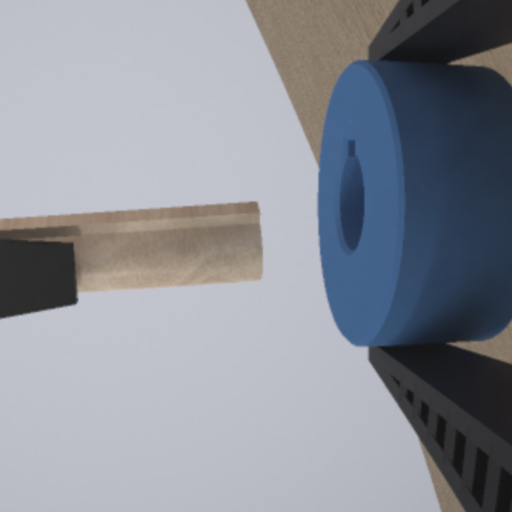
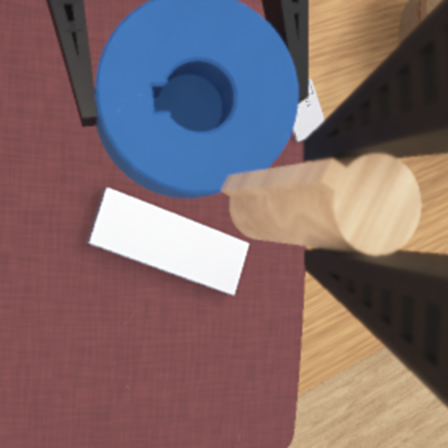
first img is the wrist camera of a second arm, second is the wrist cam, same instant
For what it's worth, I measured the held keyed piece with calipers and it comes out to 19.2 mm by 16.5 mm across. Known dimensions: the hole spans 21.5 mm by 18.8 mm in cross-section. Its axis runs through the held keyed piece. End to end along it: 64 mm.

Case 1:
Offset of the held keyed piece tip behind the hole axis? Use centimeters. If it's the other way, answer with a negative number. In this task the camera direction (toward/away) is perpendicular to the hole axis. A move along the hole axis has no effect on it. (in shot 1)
3.04
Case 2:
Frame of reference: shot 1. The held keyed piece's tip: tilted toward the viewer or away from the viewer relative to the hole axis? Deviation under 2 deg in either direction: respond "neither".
Toward
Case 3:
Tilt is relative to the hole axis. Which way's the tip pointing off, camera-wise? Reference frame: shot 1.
Toward the camera.
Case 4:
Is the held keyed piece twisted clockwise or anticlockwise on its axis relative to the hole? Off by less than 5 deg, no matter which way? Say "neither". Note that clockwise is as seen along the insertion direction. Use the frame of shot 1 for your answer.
Clockwise
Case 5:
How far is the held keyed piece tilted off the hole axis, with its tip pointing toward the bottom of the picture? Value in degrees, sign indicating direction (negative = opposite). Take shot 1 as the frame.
-4
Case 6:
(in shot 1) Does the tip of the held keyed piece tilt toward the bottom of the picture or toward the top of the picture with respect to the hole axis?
Up
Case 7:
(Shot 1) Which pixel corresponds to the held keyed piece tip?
x=257, y=245
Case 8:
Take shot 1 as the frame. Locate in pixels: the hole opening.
x=348, y=201
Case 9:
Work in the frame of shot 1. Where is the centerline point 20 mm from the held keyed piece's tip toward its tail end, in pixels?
x=171, y=251
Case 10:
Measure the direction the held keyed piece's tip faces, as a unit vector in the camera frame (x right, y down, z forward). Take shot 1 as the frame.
[0.99, -0.07, -0.09]
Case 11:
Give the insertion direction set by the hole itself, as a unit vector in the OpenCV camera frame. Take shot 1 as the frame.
[1.00, 0.00, -0.05]
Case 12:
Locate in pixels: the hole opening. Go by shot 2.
x=199, y=95
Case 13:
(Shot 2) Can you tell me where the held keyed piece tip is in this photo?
x=261, y=205
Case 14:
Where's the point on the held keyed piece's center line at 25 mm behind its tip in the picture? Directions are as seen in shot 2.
x=297, y=205
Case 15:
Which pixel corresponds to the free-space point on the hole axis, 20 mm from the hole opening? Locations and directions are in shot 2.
x=212, y=80
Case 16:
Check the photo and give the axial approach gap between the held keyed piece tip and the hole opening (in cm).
1.29
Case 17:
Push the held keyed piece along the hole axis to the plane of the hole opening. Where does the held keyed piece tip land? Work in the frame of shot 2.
x=250, y=207
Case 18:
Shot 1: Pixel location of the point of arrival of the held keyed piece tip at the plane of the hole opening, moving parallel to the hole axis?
x=311, y=244
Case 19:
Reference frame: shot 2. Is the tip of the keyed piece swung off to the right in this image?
No.
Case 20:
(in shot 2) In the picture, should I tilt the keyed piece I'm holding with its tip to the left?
No
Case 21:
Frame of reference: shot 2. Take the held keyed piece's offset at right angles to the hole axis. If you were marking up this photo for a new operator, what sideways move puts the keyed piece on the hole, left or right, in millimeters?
Left, 12.8 mm
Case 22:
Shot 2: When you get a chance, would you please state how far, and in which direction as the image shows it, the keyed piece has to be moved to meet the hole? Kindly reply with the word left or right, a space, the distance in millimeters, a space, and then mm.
left 12.8 mm
